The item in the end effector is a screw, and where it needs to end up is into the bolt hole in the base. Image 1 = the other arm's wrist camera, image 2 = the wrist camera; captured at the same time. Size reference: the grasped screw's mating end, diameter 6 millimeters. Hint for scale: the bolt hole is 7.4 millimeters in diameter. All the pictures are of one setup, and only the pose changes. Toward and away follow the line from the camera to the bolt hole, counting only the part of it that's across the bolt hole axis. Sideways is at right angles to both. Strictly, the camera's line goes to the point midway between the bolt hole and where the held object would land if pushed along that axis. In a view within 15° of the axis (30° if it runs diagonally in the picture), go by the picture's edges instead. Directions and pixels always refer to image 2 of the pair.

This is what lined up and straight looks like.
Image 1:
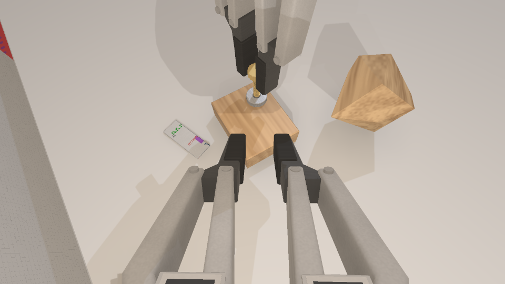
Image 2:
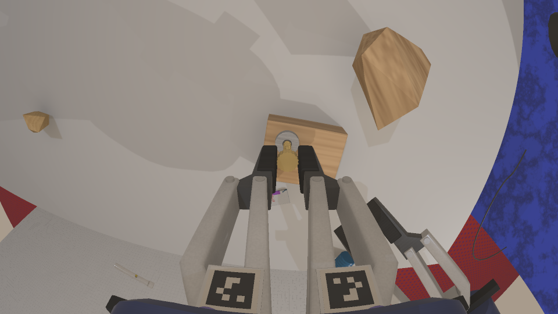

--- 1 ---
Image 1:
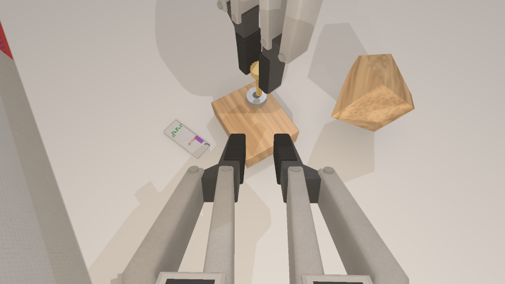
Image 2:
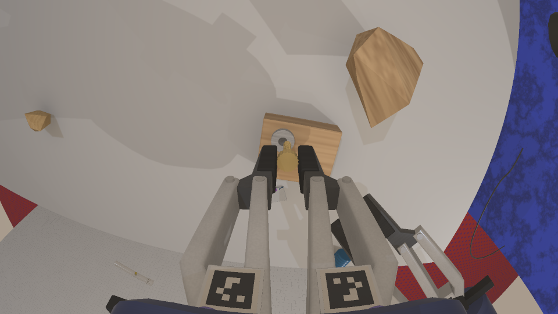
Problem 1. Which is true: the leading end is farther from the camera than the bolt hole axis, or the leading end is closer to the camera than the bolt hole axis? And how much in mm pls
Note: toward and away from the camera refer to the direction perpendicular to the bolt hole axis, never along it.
0.0 mm
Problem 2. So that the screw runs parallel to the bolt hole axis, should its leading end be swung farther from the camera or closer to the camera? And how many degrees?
0°
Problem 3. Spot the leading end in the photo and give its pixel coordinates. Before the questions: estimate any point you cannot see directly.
(287, 144)
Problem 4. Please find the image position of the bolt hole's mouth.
(282, 141)
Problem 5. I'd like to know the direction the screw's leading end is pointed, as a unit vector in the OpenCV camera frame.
[0.02, -0.42, 0.91]

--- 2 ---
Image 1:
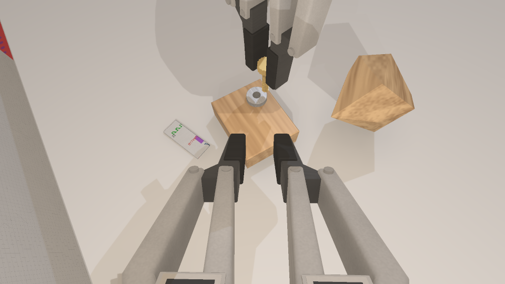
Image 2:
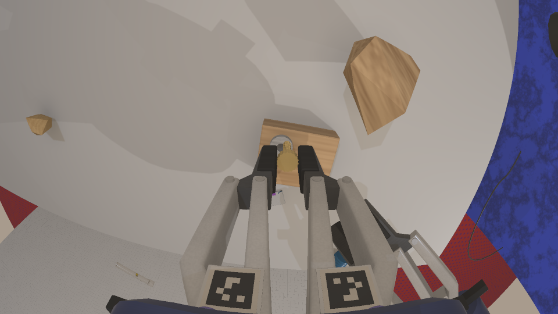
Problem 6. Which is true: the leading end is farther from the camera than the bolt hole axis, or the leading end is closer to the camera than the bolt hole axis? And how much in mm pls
Closer, 6.0 mm
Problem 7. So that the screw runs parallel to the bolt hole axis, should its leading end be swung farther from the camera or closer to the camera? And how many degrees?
0°
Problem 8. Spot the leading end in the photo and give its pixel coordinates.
(286, 144)
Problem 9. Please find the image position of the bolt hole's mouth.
(281, 147)
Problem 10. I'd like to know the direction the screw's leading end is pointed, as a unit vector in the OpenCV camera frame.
[0.02, -0.42, 0.91]

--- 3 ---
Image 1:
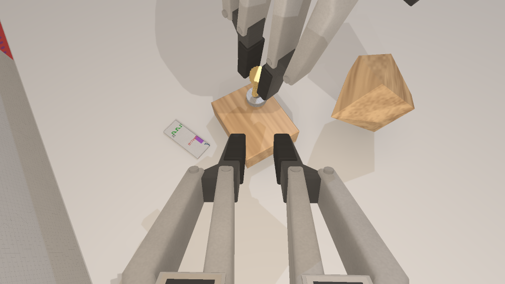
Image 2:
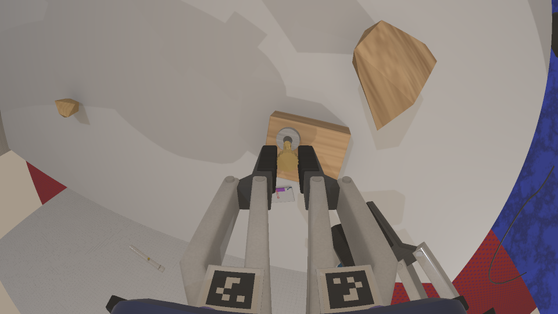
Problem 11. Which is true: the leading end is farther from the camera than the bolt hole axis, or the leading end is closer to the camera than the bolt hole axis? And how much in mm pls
Farther, 1.9 mm
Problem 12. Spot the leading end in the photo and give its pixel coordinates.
(287, 144)
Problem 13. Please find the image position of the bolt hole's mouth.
(287, 140)
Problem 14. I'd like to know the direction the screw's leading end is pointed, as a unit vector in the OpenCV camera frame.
[0.02, -0.42, 0.91]

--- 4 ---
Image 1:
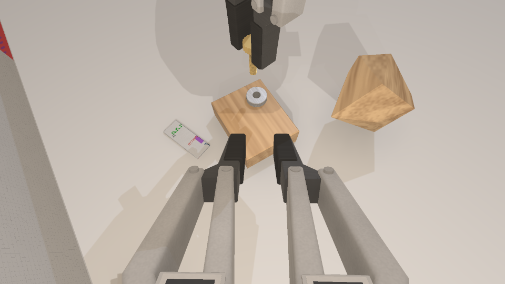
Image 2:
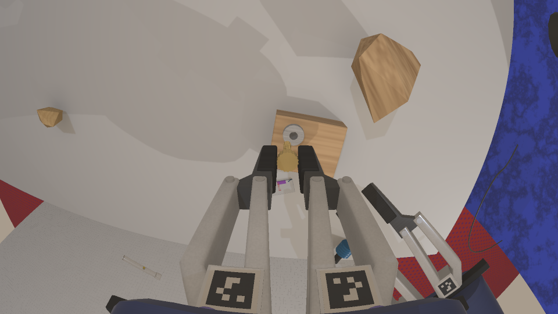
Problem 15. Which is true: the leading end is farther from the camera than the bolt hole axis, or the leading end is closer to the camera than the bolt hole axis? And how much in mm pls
Closer, 1.7 mm
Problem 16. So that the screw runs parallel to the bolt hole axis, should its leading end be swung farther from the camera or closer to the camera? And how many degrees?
0°
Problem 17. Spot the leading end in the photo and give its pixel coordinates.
(287, 144)
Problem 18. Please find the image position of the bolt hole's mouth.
(293, 135)
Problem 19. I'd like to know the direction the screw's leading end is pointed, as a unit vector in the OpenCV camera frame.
[0.02, -0.42, 0.91]

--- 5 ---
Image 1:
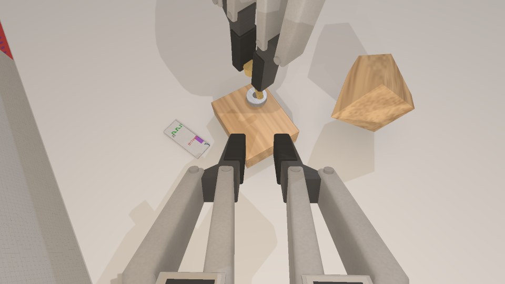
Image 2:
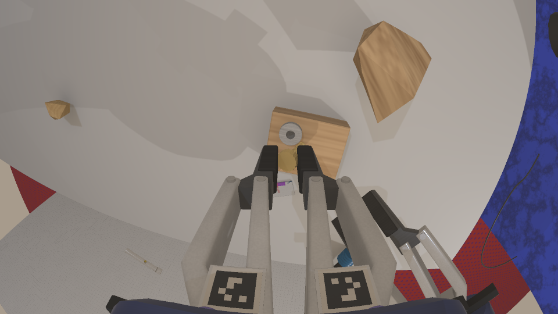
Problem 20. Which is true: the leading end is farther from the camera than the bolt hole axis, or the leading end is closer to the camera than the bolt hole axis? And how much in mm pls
Farther, 3.2 mm
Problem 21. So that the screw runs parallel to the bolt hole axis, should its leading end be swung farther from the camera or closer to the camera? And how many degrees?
Farther, 2°
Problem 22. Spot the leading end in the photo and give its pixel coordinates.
(302, 145)
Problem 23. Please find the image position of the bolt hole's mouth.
(290, 134)
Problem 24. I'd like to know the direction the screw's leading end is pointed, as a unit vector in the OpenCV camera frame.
[0.41, -0.38, 0.83]
